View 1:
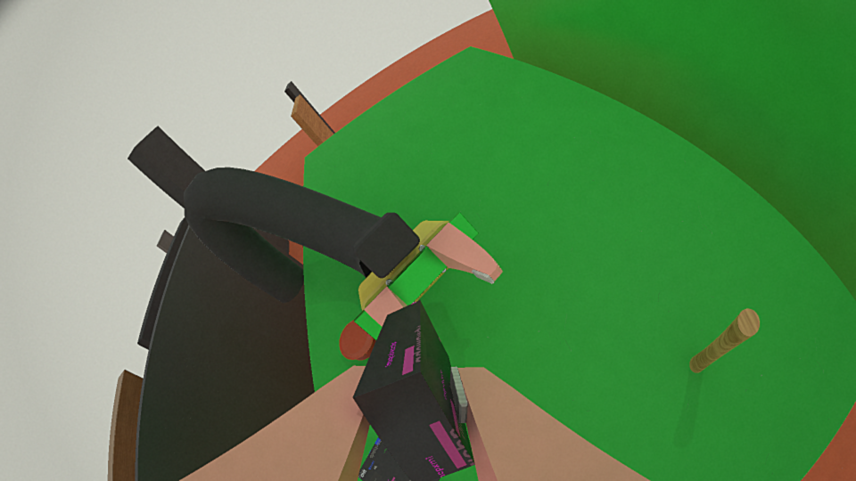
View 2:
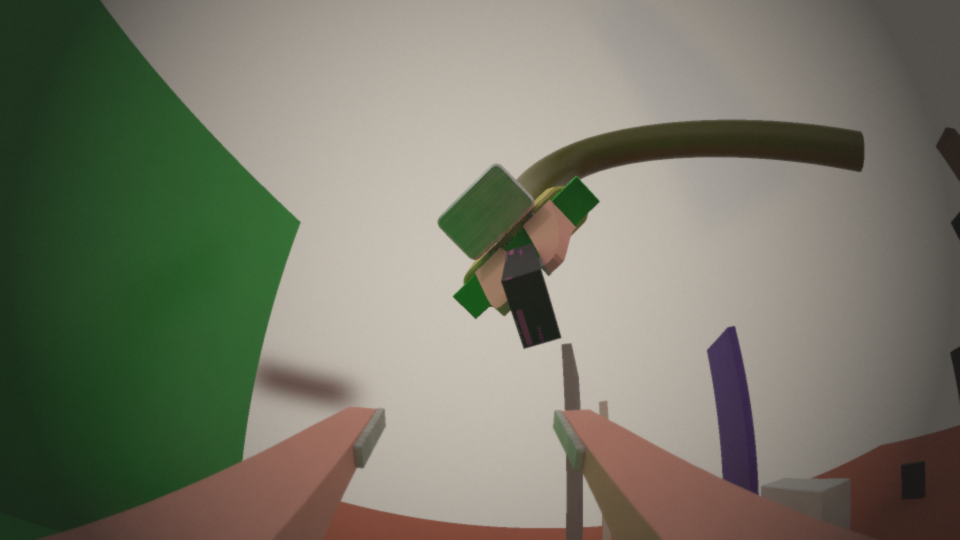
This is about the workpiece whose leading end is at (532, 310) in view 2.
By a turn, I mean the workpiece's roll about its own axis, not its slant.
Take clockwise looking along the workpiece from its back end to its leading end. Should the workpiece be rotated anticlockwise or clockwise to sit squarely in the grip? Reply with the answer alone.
Clockwise
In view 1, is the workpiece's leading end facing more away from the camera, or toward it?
Away
